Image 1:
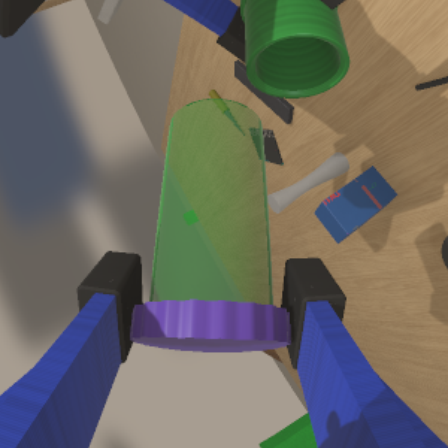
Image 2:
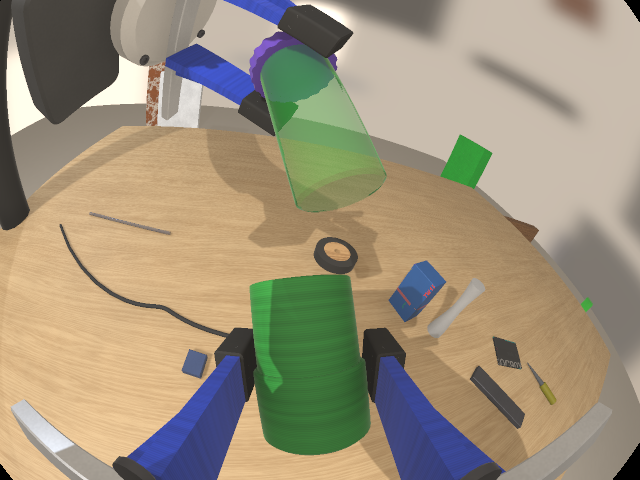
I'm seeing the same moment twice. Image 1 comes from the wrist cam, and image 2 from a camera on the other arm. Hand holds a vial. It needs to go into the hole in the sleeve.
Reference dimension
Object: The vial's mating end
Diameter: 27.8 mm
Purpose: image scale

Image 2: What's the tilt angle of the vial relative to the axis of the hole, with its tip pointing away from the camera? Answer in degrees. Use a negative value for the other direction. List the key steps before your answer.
Tip at (342, 195)
50 mm back along its center line: (298, 80)
If it were straight, that would be at (320, 85)
The difference has a component of 9.5 px toward the camera
At about 1.93 px/mm, that's 9.5 / 1.93 = 4.9 mm
Its tail end leans asin(4.9 / 50) = 6° that way, so its tip points away from the camera
Answer: 6
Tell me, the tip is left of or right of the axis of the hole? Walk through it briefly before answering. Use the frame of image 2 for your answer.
Tip at (342, 195), hole at (299, 282)
Gap along the axis ≈ 21.0 mm
Pushed straight in, it lands at (354, 267)
Its miss has a component of 55.4 px right
Scale that way ≈ 3.3 px/mm
Offset = 55.4 / 3.3 = 16.8 mm
Answer: right
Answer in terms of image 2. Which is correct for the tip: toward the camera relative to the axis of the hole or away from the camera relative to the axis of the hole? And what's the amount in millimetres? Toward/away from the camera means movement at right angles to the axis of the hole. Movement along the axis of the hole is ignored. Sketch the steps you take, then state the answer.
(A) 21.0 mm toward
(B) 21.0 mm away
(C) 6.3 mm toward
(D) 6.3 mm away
Image 2: tip at (342, 195), hole at (299, 282)
Image 1: tip at (216, 128), hole at (298, 70)
Let g be the gap along the axis, d the offset away from image 2's camera, and s the offset to the right in image 2
s ≈ 16.8 mm
In image 2 it looks 23.3 mm out along the axis: 0.99 g - 0.11 d + 0.01 s = 23.3
In image 1 it looks -26.5 mm across the axis (right is positive): 0.67 d - 0.74 s = -26.5
Solving: g = 21.0 mm, d = -21.0 mm
Answer: A
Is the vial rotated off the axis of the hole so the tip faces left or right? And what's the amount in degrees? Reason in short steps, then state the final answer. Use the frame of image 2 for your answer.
Tip at (342, 195)
50 mm back along its center line: (298, 80)
If it were straight, that would be at (320, 85)
The difference has a component of 21.8 px left
At about 2.58 px/mm, that's 21.8 / 2.58 = 8.4 mm
Its tail end leans asin(8.4 / 50) = 10° that way, so its tip points right
Answer: 10° right
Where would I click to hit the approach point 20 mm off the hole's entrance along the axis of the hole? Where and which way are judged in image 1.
(304, 122)
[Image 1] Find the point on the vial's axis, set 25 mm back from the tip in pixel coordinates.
(214, 202)
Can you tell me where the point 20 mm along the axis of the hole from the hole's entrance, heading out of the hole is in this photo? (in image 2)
(294, 228)
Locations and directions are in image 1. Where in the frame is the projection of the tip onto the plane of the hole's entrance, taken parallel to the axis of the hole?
(217, 72)
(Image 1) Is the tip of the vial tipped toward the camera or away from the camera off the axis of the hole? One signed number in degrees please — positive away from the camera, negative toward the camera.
11
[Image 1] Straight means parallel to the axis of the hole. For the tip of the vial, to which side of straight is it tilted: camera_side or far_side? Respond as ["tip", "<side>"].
["tip", "far_side"]
